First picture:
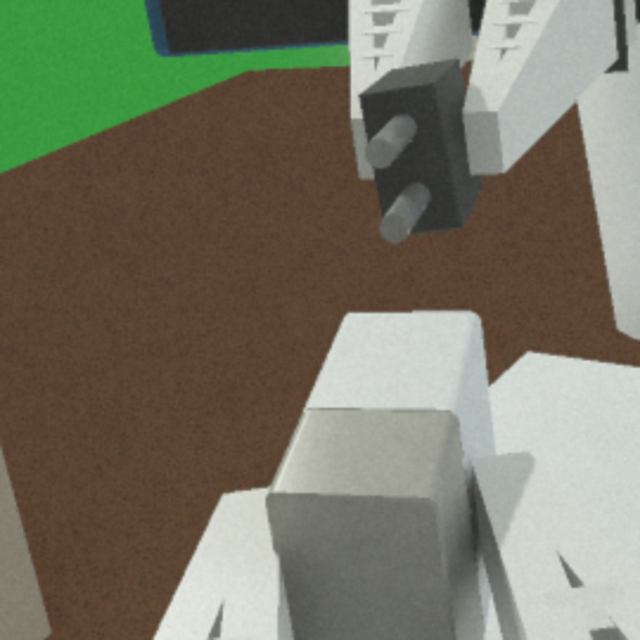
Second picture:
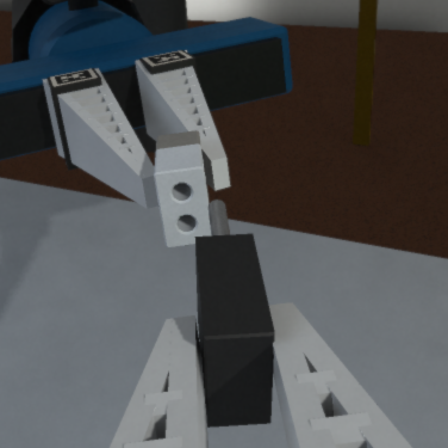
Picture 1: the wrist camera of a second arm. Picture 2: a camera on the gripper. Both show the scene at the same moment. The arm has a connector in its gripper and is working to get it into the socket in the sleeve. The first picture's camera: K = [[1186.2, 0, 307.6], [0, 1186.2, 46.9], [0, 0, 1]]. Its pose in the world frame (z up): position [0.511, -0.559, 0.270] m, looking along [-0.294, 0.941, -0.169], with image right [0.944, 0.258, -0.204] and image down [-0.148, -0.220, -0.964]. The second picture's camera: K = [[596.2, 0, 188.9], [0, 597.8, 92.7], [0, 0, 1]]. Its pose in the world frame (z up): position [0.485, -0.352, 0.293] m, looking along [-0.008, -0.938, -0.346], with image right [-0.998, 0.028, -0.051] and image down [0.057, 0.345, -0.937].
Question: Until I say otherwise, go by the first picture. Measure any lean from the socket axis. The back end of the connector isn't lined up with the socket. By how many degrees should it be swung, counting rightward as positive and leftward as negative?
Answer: -4°

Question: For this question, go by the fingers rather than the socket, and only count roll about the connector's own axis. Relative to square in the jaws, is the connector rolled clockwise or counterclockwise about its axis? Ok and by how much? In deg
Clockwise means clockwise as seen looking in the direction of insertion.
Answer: clockwise, 6 deg

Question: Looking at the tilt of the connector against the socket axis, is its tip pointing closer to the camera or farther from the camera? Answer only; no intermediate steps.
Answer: closer

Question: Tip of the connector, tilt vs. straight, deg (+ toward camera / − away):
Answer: 8°

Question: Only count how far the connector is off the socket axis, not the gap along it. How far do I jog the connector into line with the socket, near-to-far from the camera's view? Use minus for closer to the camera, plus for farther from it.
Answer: +6 mm

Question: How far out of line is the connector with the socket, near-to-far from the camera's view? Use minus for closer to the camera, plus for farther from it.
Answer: -6 mm

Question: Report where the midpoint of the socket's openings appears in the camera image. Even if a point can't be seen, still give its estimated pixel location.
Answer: (424, 414)

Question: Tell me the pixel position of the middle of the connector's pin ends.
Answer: (386, 190)

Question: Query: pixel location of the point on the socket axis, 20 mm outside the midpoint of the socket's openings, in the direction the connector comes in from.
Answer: (455, 299)

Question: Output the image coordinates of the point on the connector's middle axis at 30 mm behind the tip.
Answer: (433, 132)

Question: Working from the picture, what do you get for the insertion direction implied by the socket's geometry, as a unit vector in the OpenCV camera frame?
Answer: [-0.24, 0.28, -0.93]

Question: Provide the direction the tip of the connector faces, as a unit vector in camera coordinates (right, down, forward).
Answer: [-0.26, 0.13, -0.96]

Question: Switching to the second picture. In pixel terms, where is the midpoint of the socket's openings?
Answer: (184, 208)

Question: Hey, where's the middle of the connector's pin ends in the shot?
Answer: (217, 225)

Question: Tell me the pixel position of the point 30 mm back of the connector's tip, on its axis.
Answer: (236, 362)

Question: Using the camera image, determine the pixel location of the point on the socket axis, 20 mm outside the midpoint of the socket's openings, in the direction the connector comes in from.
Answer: (185, 256)

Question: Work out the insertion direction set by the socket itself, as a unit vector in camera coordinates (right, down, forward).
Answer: [-0.02, -0.28, 0.96]

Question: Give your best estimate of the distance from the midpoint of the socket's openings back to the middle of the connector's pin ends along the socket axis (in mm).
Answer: 26 mm

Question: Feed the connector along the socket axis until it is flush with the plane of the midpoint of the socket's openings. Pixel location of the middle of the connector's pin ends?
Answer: (209, 167)

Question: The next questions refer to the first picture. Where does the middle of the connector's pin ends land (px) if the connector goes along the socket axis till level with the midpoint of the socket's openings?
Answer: (329, 314)
